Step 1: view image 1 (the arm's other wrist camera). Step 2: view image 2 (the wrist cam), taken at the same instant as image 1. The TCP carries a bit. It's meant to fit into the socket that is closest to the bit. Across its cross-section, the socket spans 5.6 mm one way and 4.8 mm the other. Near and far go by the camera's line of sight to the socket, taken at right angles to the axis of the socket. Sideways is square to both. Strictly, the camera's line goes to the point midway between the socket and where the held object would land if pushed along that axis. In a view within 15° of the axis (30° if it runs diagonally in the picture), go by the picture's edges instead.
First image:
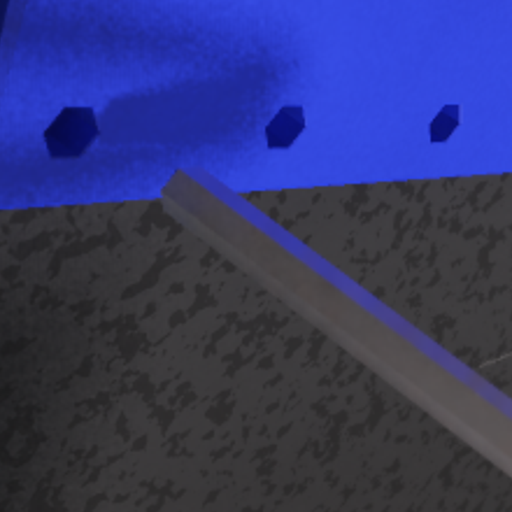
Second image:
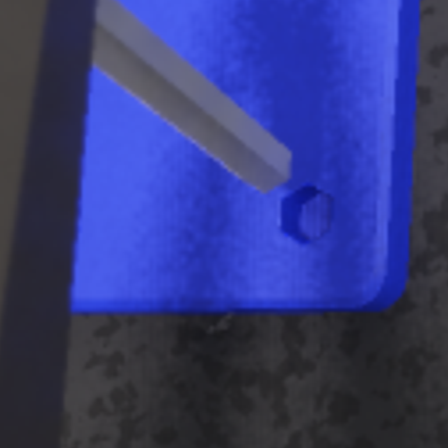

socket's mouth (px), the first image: (72, 132)
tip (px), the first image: (179, 186)
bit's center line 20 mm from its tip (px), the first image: (350, 316)
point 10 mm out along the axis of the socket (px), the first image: (146, 188)
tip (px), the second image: (267, 167)
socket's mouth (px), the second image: (305, 214)
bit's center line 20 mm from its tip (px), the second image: (201, 113)
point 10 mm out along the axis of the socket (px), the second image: (268, 203)
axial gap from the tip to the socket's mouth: 10.3 mm
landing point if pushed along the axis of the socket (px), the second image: (305, 179)
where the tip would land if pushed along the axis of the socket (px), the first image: (103, 130)
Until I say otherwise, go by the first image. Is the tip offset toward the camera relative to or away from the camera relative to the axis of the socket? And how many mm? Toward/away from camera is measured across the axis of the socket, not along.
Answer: 2.6 mm away
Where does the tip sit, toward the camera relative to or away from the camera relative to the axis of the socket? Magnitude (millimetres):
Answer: 2.6 mm away
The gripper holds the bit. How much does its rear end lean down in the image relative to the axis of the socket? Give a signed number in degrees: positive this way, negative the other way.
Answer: 1
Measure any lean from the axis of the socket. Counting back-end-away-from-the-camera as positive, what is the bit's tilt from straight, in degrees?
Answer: 7 degrees
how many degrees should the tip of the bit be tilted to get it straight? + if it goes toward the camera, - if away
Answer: -7°
